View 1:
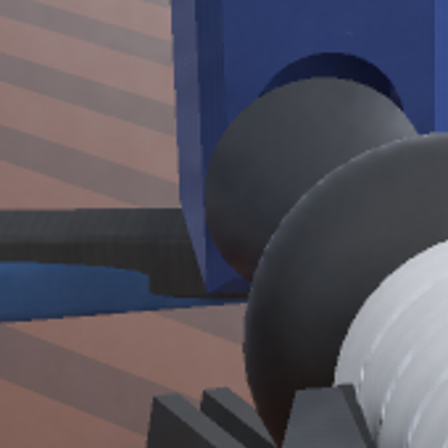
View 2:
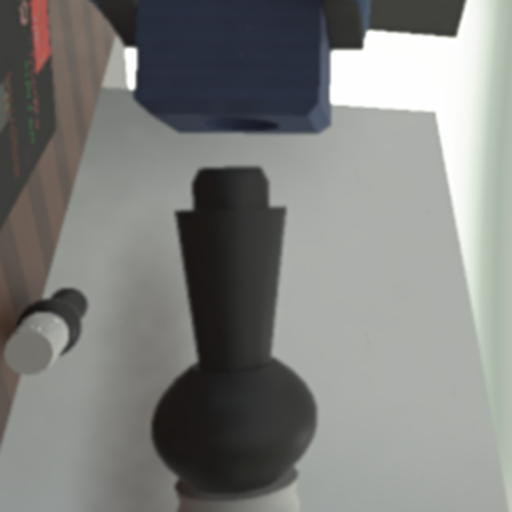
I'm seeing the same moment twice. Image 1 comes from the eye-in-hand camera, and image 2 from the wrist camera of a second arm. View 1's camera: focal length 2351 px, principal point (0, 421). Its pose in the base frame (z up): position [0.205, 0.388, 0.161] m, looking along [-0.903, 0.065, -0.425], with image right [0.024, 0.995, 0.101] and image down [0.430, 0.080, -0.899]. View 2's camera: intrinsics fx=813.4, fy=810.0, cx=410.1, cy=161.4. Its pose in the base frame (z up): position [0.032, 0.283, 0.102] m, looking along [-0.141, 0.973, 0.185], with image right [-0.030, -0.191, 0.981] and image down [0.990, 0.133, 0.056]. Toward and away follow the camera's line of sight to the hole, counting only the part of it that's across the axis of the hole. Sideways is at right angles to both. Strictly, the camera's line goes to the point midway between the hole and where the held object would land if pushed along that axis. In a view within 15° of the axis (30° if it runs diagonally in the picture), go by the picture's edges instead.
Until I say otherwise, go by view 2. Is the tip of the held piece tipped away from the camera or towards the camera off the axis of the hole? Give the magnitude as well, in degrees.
towards, 5°
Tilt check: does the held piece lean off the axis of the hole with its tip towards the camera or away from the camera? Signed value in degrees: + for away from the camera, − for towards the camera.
-5
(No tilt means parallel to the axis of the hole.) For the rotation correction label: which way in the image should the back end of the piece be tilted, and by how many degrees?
Left, 3°
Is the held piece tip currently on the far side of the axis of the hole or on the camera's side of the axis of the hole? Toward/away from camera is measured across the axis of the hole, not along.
camera's side
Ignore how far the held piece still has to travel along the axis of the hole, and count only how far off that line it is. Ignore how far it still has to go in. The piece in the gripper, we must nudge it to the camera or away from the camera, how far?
Away from the camera, 3.7 mm.
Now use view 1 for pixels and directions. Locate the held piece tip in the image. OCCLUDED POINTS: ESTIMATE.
(296, 167)
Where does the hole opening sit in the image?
(327, 127)
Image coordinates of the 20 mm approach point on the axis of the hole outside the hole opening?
(365, 201)
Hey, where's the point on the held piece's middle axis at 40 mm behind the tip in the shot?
(431, 318)
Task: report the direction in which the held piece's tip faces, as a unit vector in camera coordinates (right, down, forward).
[-0.12, -0.36, 0.92]
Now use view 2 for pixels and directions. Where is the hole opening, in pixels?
(240, 124)
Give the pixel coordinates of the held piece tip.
(230, 167)
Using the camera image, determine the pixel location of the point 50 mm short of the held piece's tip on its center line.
(237, 461)
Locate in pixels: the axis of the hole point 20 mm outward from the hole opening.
(236, 237)
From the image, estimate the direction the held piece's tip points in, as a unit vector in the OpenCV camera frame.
[-0.03, -1.00, 0.04]
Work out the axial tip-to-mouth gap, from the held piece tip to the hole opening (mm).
8.2 mm
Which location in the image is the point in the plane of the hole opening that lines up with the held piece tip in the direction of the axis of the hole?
(232, 120)
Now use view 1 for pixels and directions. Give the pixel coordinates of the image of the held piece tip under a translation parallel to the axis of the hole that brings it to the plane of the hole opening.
(282, 138)
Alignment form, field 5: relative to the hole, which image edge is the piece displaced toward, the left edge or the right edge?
Left edge
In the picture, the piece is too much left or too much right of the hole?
Too much left
